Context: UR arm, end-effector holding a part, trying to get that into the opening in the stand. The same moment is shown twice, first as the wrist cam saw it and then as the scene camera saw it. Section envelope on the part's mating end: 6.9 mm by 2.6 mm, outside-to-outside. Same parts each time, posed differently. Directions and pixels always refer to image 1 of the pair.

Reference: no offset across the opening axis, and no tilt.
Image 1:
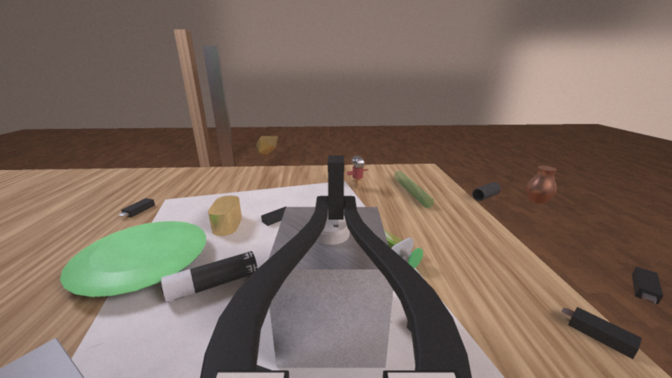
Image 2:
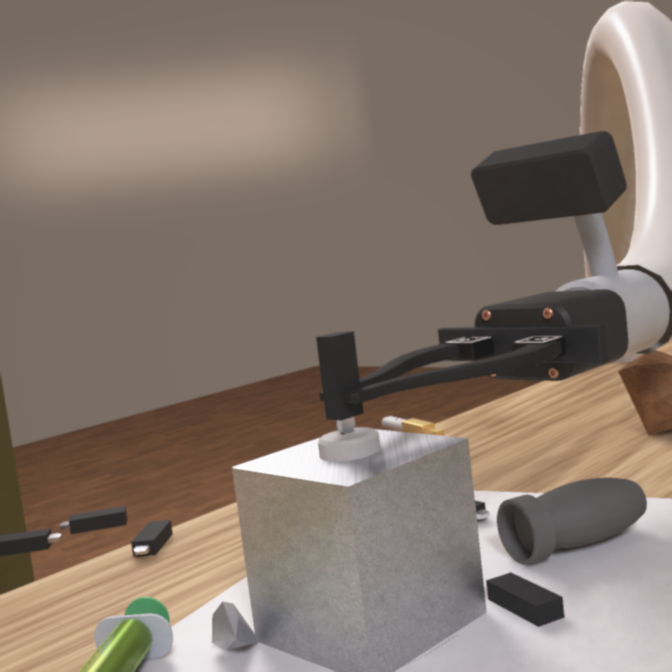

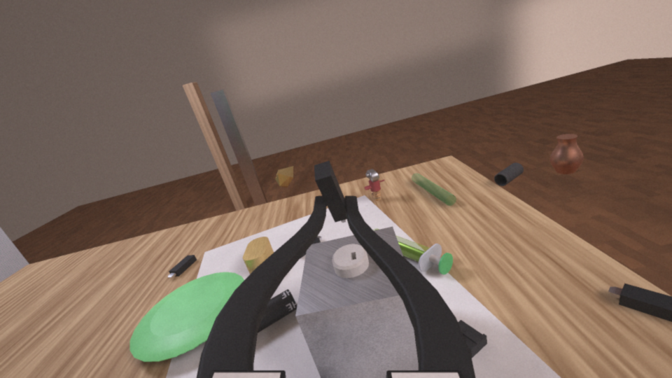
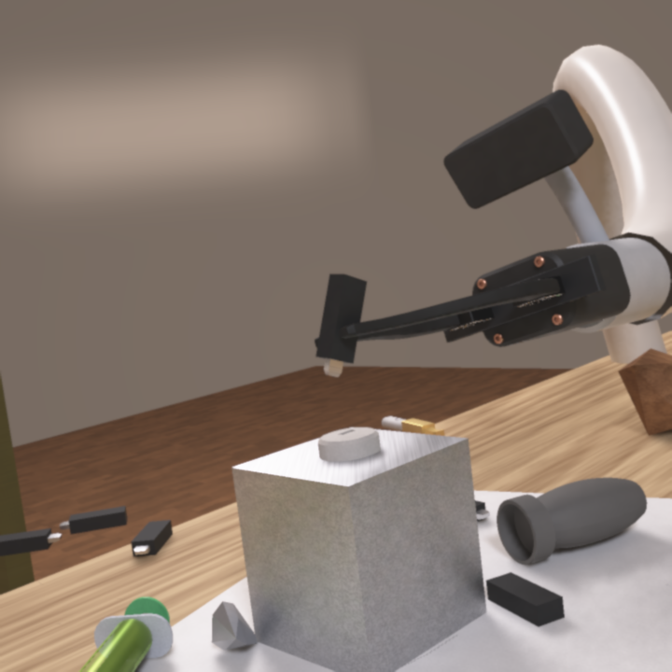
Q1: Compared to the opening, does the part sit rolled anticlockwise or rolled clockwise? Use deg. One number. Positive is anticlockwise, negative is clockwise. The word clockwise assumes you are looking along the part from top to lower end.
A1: 0.0
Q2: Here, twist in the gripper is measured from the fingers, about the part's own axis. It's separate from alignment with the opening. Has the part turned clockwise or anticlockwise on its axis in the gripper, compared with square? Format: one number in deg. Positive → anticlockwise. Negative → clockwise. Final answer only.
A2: +5.5
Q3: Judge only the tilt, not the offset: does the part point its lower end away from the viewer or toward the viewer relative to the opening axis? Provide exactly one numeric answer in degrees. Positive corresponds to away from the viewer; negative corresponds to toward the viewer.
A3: +19.1
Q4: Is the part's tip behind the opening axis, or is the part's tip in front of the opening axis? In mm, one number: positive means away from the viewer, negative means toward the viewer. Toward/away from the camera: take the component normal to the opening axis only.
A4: +4.3
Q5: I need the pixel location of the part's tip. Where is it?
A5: (343, 219)
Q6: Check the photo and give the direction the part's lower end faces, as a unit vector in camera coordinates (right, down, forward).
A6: [0.30, 0.70, 0.65]

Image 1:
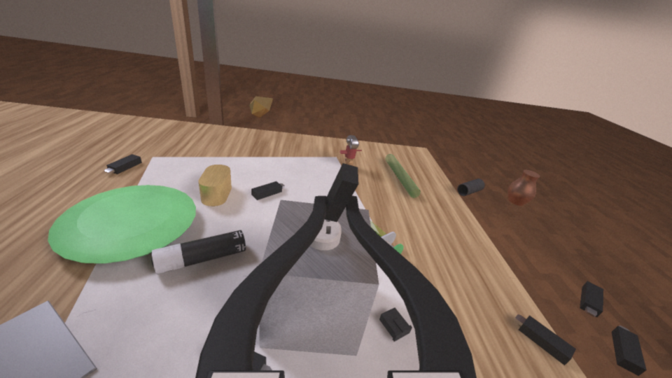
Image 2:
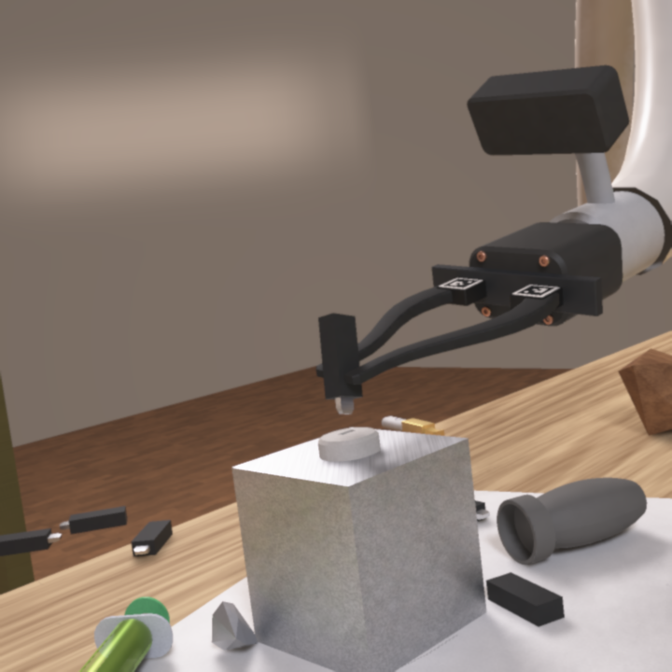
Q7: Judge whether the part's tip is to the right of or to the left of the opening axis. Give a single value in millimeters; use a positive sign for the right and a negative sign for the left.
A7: -1.9
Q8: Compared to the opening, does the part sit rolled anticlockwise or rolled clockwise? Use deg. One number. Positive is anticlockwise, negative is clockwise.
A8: +2.8
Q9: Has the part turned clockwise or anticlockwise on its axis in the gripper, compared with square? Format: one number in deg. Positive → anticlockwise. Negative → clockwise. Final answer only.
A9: -1.2
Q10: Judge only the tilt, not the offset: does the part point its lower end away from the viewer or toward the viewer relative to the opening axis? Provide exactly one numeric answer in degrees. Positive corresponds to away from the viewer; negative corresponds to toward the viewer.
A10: +13.2
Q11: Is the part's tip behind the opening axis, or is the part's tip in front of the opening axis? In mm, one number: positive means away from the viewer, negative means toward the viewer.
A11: +1.1
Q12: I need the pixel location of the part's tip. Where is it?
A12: (327, 218)
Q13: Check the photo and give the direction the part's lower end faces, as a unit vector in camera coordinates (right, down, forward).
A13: [-0.32, 0.65, 0.69]

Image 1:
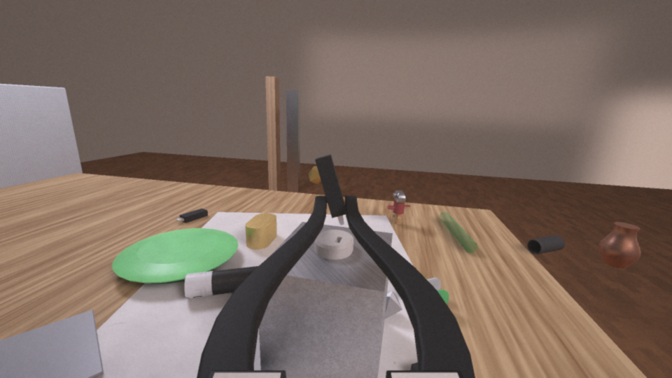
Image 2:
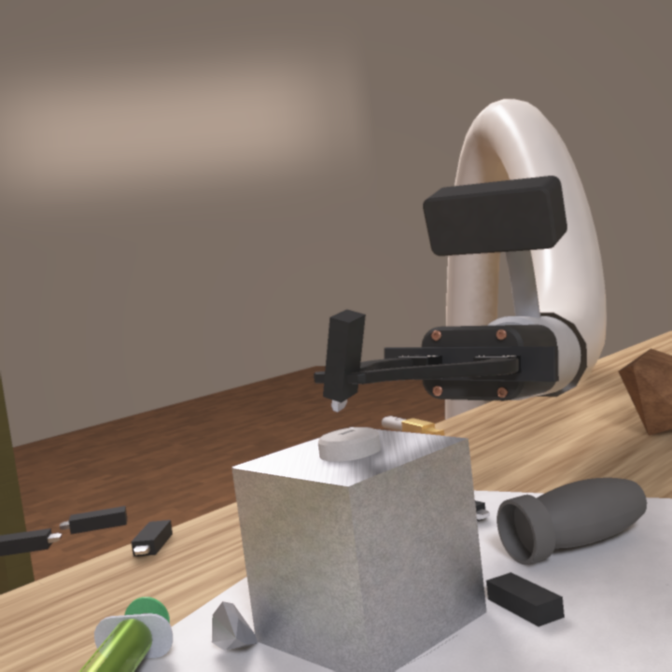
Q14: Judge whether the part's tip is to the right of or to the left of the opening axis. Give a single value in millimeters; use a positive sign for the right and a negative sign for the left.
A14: +1.7
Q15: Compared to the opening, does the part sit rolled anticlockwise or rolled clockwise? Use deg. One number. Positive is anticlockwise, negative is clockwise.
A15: +13.9
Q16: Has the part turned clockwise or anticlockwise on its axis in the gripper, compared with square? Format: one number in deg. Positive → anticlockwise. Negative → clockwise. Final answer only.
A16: -0.6
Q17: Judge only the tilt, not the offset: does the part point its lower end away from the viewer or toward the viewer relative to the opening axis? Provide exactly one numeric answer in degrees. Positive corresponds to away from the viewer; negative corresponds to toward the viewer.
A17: -5.9
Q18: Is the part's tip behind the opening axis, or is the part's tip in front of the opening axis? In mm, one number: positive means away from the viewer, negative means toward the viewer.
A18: +0.9
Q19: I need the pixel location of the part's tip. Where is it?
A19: (342, 223)
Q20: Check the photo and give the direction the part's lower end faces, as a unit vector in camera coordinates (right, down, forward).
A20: [0.27, 0.95, 0.16]

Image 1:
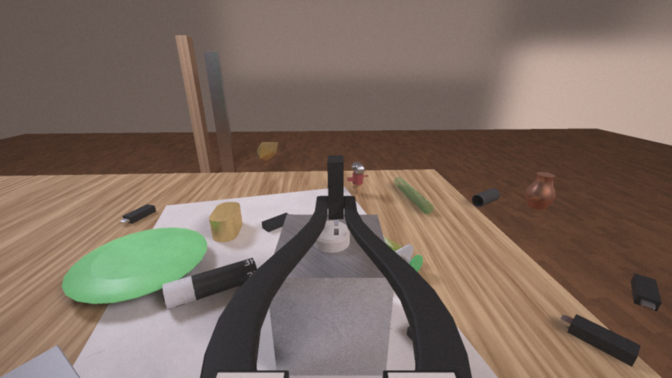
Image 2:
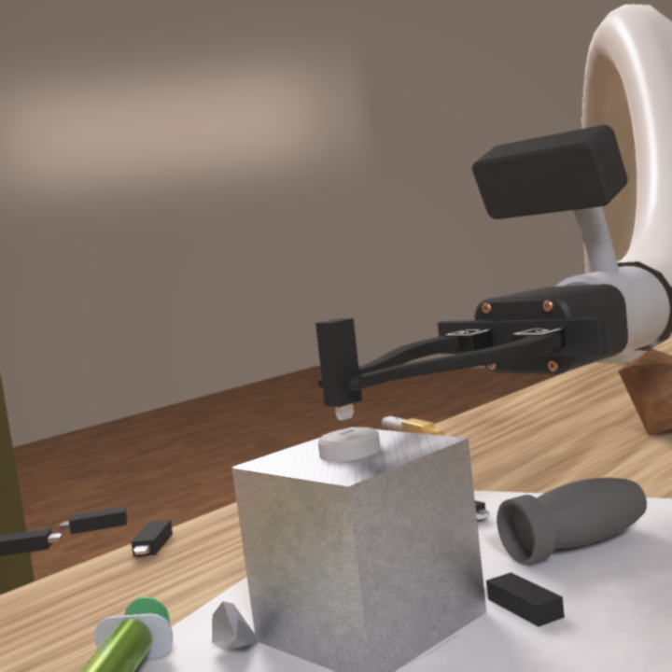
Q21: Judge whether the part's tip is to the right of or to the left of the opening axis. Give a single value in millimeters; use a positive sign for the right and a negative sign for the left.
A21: 0.0
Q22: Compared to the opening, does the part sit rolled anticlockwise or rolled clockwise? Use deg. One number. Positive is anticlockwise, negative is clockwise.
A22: 0.0
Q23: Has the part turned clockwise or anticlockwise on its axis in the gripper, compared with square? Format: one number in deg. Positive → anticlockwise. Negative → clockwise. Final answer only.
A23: 0.0
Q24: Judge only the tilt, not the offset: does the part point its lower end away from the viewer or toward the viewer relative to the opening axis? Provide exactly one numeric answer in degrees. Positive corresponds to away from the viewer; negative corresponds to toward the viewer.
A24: +0.4
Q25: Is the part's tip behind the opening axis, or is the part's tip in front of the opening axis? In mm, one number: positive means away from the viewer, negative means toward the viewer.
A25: 0.0
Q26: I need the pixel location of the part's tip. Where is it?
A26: (336, 223)
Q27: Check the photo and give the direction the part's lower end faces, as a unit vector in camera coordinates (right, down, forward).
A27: [0.01, 0.92, 0.39]
